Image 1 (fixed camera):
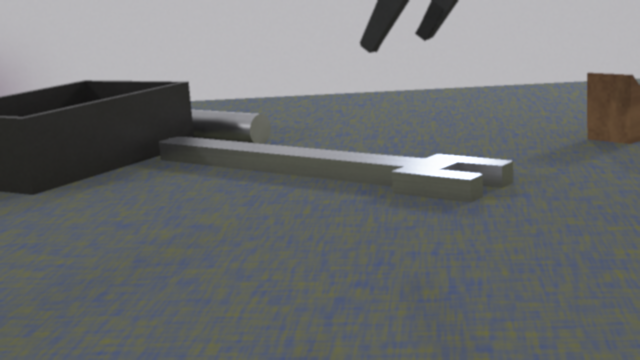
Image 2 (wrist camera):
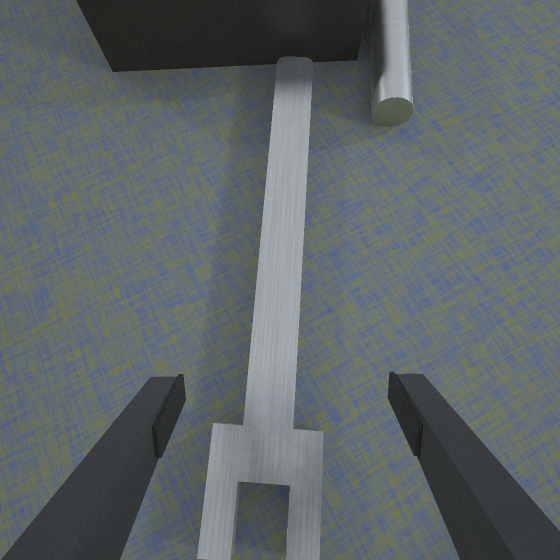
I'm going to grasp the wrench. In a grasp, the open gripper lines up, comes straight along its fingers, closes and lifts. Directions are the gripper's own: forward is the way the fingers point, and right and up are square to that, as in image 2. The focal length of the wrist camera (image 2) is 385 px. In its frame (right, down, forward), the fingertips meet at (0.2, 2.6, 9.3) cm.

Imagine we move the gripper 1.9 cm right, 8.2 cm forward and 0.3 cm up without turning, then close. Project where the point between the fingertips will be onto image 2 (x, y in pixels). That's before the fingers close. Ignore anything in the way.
(328, 278)

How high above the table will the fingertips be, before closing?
0.6 cm

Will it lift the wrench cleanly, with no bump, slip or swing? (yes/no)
no

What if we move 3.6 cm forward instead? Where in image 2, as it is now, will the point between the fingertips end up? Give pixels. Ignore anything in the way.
(285, 326)

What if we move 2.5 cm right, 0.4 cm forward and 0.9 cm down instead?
(383, 408)
